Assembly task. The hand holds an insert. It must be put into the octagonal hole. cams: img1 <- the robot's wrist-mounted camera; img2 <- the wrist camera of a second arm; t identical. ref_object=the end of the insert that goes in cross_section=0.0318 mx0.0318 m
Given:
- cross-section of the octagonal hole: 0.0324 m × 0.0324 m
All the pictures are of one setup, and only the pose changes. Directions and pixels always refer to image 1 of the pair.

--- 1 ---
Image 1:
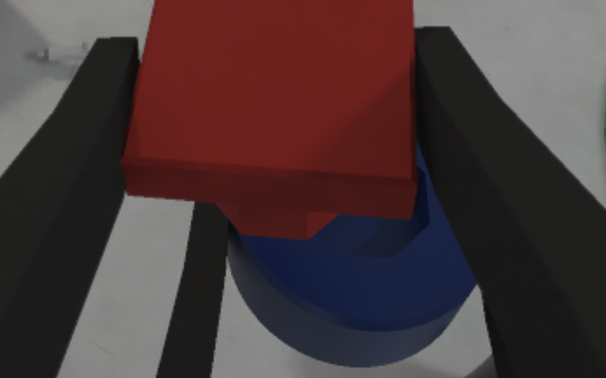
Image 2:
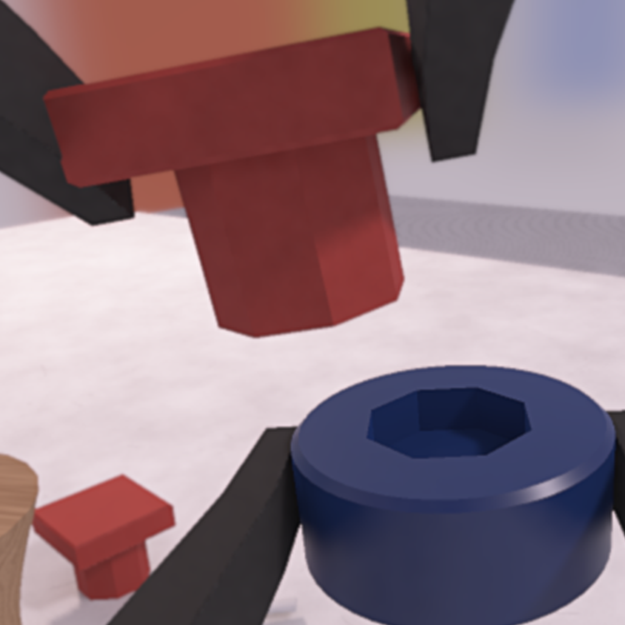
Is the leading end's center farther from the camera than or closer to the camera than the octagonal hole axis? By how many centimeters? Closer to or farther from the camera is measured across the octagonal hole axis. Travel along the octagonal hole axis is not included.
1.65 cm closer

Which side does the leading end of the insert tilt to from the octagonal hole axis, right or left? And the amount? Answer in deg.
6° right
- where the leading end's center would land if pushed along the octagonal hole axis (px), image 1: [267, 226]

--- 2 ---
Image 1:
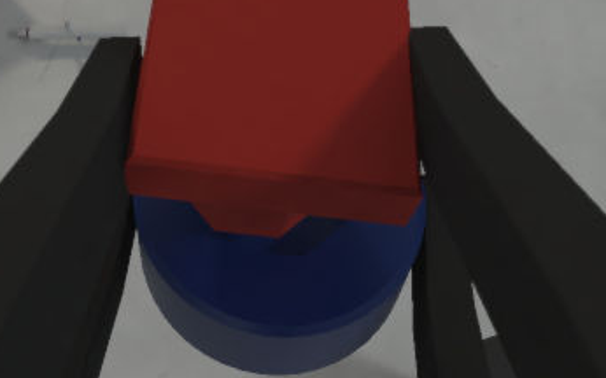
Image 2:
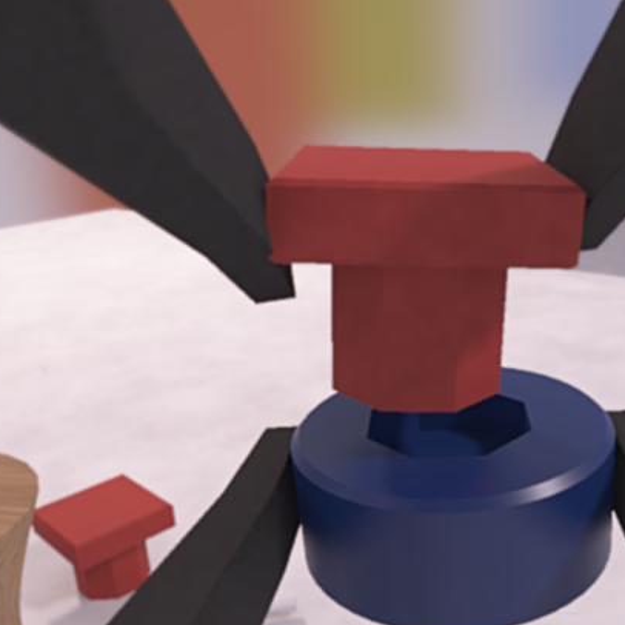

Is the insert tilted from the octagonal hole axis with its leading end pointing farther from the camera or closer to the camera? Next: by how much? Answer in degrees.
0°

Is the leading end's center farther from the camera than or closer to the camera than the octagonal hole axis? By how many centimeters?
0.14 cm closer

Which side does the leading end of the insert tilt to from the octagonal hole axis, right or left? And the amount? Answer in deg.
5° left
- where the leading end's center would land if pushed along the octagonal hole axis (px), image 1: [249, 184]

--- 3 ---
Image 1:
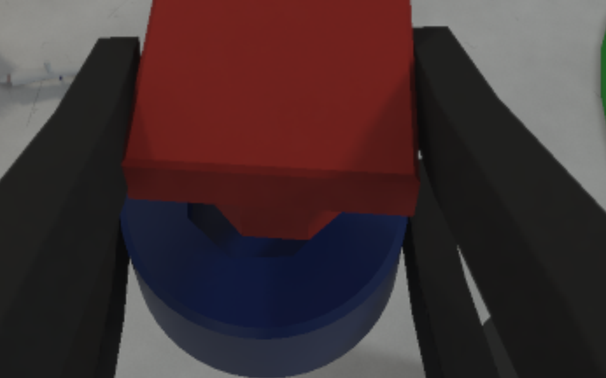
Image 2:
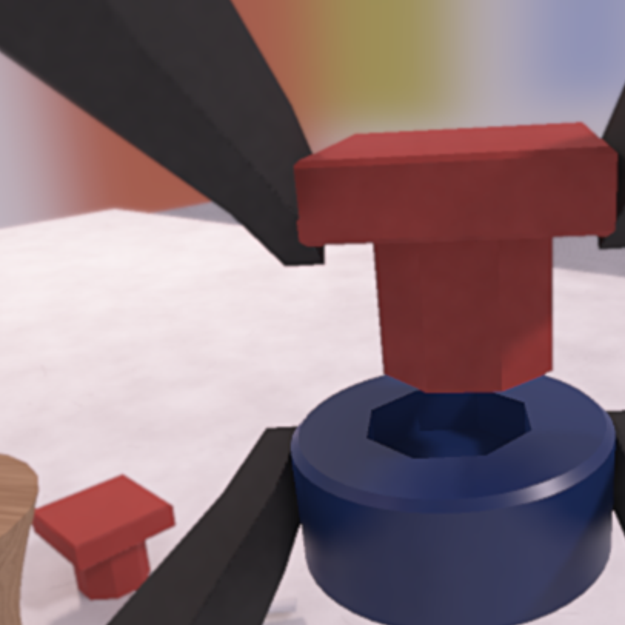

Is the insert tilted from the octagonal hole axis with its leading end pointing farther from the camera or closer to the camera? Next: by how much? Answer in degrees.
0°

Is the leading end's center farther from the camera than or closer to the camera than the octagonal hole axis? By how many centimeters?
0.26 cm closer

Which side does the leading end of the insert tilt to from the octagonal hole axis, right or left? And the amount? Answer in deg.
0°
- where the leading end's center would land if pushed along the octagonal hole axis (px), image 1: [280, 197]

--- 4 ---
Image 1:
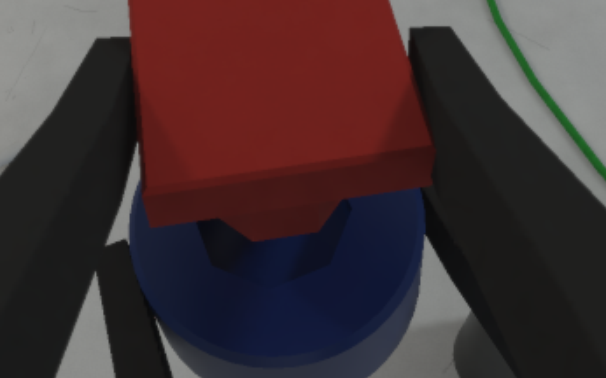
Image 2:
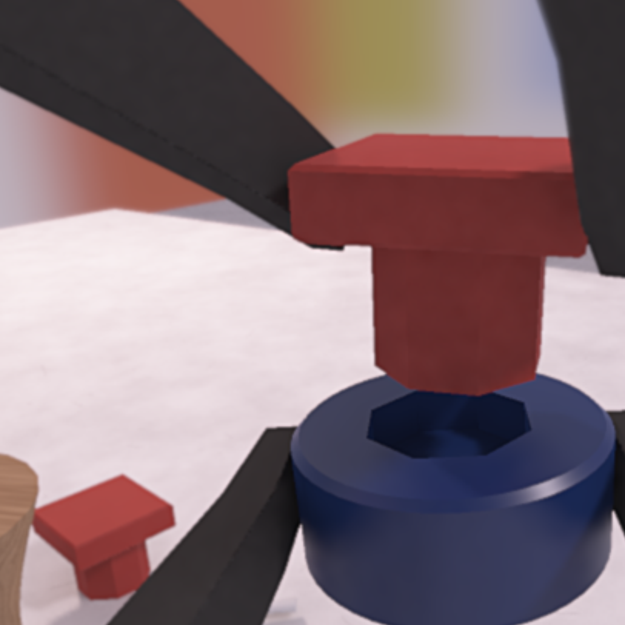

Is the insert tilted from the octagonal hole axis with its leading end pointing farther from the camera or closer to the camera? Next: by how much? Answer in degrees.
1° farther

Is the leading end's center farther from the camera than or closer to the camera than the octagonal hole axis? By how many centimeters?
0.39 cm farther

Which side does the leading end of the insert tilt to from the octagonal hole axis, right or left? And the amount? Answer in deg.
3° left
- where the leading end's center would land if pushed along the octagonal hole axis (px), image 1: [277, 191]
